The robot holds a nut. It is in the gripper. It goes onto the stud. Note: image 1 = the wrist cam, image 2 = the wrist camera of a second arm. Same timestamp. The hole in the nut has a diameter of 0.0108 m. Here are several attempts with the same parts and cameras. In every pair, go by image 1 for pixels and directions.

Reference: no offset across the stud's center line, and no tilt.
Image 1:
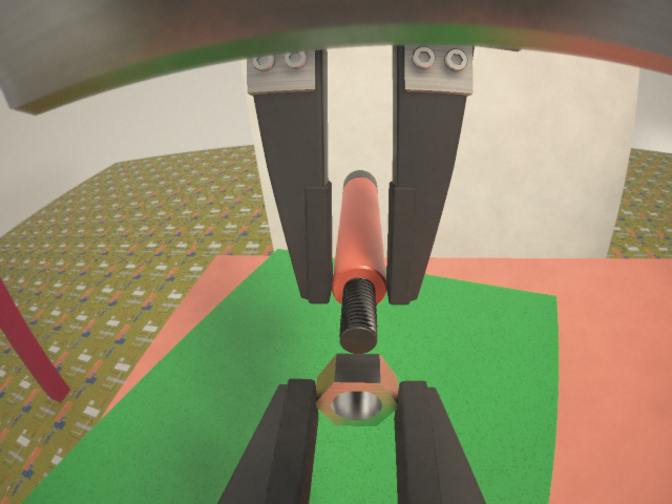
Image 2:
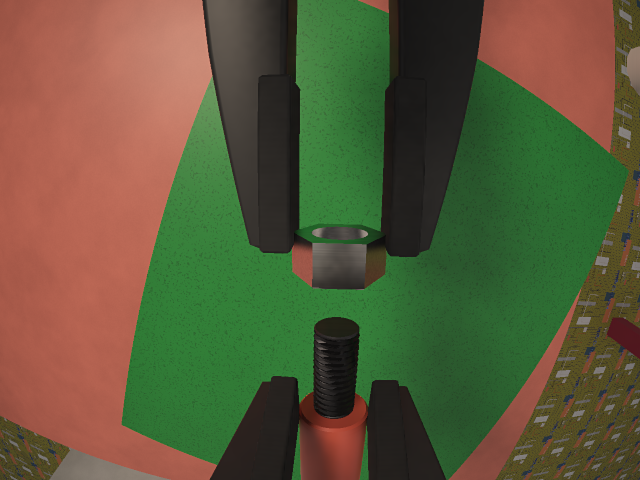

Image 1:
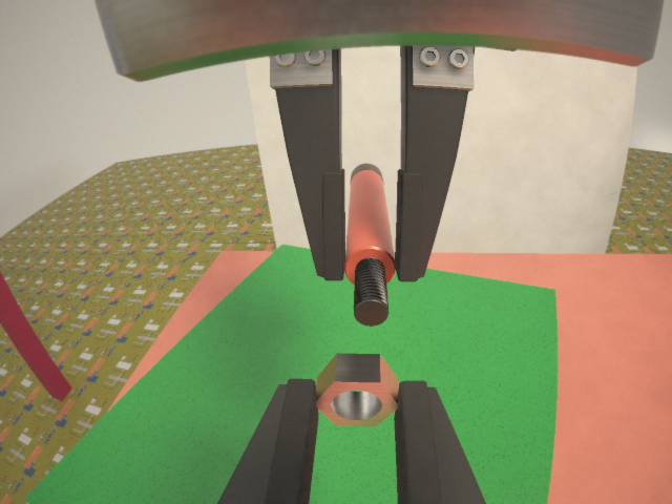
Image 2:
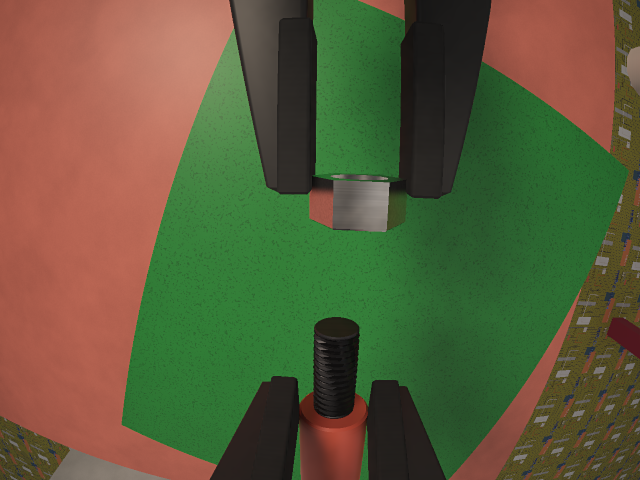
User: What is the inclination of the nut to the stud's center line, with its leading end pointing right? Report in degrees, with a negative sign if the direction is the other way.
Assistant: 1
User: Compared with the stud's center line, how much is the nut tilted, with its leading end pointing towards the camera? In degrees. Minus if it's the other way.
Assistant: -1
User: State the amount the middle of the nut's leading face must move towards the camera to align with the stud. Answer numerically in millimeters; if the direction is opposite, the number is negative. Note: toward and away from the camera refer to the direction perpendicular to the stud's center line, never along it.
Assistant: 0
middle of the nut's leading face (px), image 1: (357, 376)
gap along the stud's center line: 22 mm
